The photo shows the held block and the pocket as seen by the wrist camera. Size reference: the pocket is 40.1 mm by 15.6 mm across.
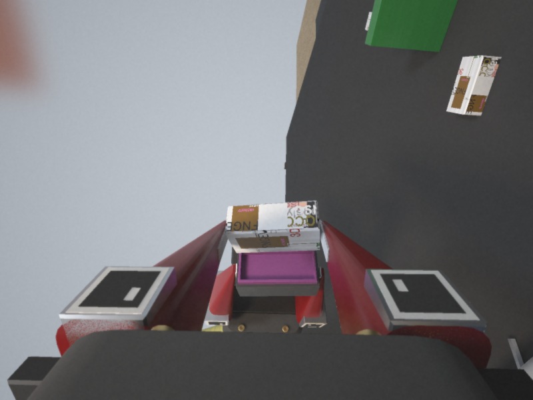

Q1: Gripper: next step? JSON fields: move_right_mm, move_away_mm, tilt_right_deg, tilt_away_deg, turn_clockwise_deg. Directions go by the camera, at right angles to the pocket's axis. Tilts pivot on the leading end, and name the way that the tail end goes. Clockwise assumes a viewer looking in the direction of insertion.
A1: {"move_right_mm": -0.5, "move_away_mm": -2.6, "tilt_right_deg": 6, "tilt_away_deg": 0, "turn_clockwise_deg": -1}
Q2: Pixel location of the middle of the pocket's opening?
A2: (277, 265)
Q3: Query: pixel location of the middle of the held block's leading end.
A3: (277, 238)
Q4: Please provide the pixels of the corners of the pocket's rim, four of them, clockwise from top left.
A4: (241, 252), (312, 251), (315, 279), (240, 279)
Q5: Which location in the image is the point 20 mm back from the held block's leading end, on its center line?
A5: (271, 218)
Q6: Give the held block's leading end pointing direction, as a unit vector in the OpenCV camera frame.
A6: [0.15, 0.53, 0.83]
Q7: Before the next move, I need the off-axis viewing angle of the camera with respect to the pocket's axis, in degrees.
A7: 19.7 degrees
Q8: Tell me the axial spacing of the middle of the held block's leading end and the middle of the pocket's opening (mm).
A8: 29.1 mm
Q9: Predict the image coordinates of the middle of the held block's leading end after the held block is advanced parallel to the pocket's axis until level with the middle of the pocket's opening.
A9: (278, 260)
